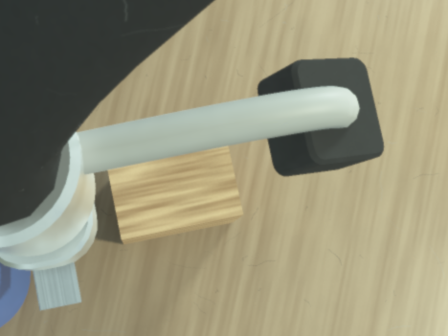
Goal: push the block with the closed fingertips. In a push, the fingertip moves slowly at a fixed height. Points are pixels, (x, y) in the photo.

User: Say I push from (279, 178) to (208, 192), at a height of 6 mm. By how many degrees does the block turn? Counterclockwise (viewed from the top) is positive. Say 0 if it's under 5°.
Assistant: 0
